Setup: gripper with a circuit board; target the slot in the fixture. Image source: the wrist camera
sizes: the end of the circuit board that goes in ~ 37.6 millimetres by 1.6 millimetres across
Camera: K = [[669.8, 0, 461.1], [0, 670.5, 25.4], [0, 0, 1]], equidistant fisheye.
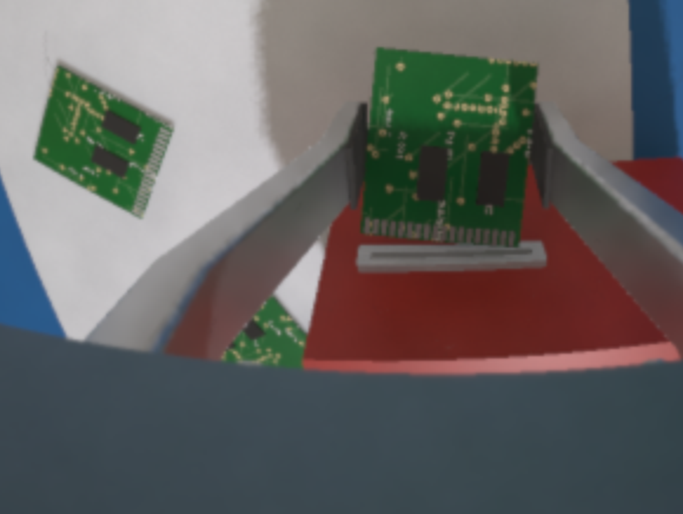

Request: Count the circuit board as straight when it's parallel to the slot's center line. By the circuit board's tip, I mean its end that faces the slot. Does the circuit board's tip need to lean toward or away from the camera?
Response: It needs to lean away from the camera.

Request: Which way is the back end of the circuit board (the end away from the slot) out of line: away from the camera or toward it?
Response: Away from the camera

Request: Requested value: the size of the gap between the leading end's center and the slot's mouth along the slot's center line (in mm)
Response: 3.1

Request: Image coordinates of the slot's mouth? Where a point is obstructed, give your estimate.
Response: (451, 254)

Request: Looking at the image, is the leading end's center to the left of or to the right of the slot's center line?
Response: left

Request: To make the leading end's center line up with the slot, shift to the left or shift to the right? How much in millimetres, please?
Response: 2.8 mm right

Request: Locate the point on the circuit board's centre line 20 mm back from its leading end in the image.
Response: (447, 158)

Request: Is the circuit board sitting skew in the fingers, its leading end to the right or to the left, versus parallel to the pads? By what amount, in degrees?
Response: 5.6° left

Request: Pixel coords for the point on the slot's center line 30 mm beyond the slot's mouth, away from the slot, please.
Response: (451, 139)

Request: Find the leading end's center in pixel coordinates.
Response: (439, 241)

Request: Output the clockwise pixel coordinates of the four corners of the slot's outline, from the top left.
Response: (370, 252), (531, 248), (532, 253), (370, 258)

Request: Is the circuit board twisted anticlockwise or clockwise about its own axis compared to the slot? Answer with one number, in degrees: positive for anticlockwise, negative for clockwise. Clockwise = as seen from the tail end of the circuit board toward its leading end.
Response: -2.4

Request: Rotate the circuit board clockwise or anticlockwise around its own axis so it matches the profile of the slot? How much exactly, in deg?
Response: 2.4° anticlockwise

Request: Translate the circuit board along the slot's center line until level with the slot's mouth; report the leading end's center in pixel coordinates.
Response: (439, 251)

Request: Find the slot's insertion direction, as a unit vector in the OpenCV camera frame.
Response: [-0.01, 0.97, 0.25]
